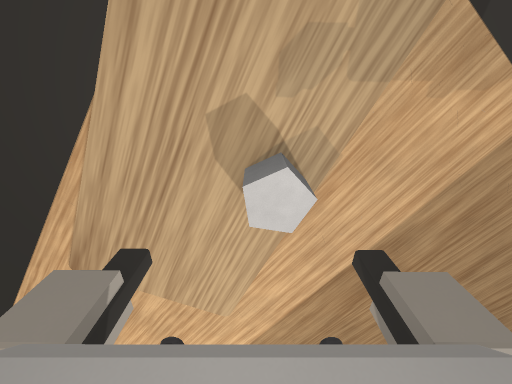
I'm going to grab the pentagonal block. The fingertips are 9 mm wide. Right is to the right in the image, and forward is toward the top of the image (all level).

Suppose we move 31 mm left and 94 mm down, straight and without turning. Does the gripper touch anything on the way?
Yes.

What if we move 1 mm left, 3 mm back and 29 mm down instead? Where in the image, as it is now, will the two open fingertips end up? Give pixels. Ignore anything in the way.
(173, 224) and (330, 226)

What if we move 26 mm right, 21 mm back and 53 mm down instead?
(225, 227) and (352, 228)
